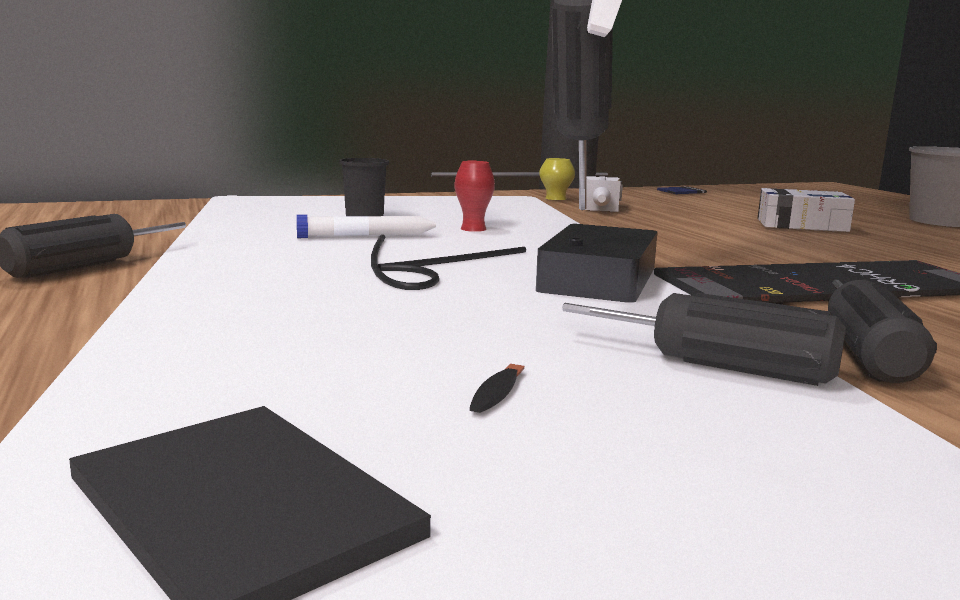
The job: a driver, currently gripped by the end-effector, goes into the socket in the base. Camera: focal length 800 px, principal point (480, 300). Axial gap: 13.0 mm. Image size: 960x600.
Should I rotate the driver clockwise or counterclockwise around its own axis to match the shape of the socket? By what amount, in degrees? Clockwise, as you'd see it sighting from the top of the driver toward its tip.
Unclear from this view: probably between 23° clockwise and 40° counterclockwise. I'd look again from closer, or from another side.
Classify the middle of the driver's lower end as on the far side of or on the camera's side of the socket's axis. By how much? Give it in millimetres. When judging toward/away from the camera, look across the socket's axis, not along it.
Can't tell exactly from this view: probably between 7.0 mm to the camera's side and 3.0 mm to the far side. A closer look or another angle would help.
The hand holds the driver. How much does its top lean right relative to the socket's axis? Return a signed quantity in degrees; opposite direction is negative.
-4
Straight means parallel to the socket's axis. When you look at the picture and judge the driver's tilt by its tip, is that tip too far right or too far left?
The tip is too far right.
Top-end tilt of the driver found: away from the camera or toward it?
The top end is tilted 18° toward the camera.
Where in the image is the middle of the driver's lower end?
(582, 209)
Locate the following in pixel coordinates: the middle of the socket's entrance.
(576, 238)
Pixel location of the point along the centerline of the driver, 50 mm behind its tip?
(582, 94)
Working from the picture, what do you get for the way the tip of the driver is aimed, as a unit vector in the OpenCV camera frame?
[0.07, 0.84, 0.54]
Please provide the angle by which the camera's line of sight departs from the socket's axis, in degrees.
79°
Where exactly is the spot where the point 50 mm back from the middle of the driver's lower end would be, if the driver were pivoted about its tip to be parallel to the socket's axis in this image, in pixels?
(590, 87)
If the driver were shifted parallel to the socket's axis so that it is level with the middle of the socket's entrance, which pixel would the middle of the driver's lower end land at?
(580, 238)
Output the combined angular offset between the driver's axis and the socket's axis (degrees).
18°
